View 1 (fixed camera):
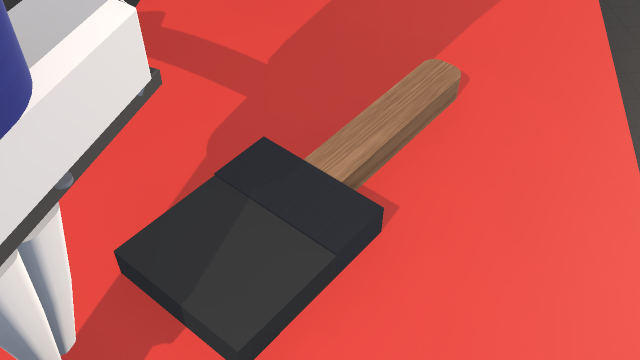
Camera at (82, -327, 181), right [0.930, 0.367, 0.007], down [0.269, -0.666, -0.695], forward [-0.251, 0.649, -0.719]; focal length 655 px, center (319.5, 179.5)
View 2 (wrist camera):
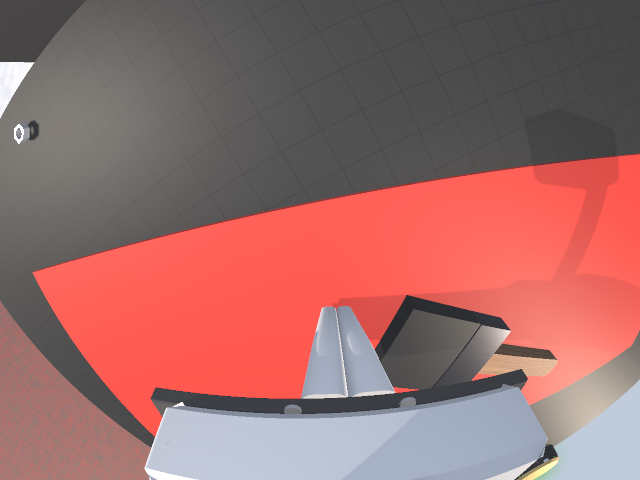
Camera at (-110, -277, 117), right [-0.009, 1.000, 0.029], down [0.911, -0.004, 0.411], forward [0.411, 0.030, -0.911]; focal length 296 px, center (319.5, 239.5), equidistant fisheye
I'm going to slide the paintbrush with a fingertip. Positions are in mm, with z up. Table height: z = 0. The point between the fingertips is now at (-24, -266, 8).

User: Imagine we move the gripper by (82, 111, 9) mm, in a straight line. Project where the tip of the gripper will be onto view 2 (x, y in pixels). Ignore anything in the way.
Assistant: (487, 398)

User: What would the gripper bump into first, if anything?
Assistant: The paintbrush
